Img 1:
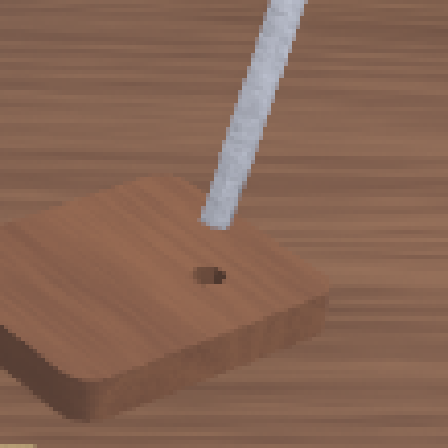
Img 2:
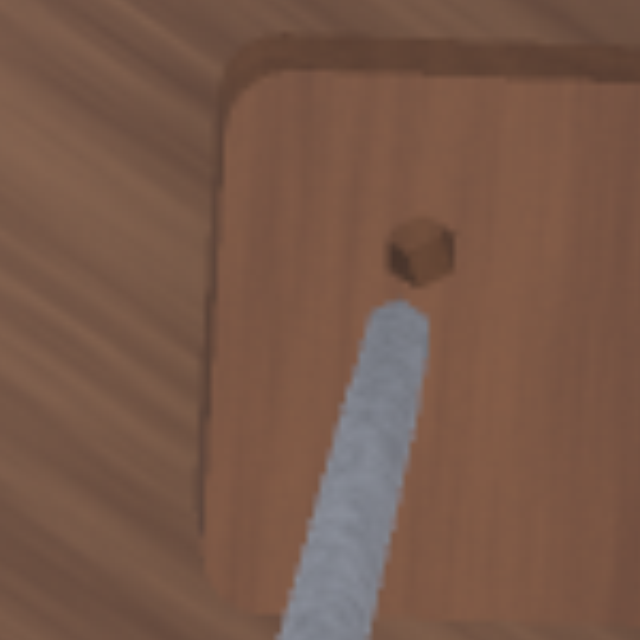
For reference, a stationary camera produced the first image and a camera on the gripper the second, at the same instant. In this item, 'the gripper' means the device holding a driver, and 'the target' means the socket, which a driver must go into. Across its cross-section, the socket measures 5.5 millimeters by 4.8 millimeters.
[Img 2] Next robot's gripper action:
Tilt the driver's back end 14° right and 6° away from the camera, pivoting on its tip. Shift the driver 3 mm right and 1 mm toward the camera. Then push it straight in.
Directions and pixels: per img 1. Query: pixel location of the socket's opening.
(208, 275)
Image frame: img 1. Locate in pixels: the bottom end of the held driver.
(214, 223)
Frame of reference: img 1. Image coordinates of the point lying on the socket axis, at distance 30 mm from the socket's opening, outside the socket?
(227, 88)
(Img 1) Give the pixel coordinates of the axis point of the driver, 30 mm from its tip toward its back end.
(278, 29)
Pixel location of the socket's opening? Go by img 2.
(421, 251)
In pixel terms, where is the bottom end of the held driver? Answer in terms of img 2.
(400, 330)
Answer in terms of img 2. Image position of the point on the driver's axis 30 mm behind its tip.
(339, 574)
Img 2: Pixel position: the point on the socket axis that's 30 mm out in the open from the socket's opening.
(504, 490)
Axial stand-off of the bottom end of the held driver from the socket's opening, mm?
7 mm
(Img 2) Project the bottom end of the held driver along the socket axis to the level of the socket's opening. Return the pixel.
(385, 284)
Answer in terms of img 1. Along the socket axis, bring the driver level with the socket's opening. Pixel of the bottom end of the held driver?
(210, 263)
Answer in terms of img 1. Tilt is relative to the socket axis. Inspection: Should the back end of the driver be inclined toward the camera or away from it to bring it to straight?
The back end should be inclined 10° toward the camera.
